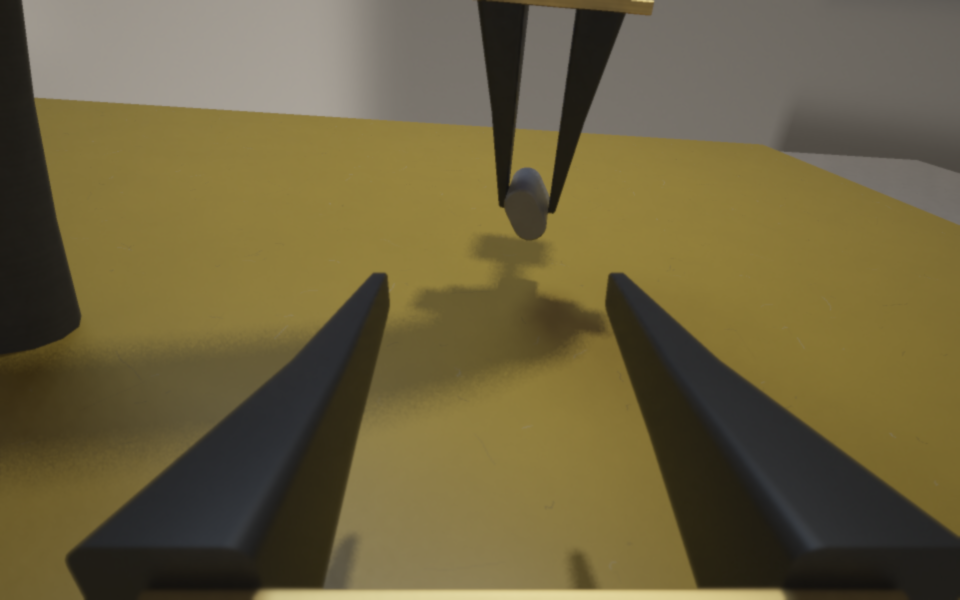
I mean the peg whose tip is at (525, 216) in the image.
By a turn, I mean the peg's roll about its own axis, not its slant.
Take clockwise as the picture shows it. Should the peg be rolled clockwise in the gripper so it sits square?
yes
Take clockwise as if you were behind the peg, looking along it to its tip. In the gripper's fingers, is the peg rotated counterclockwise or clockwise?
clockwise
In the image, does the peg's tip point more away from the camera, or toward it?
toward
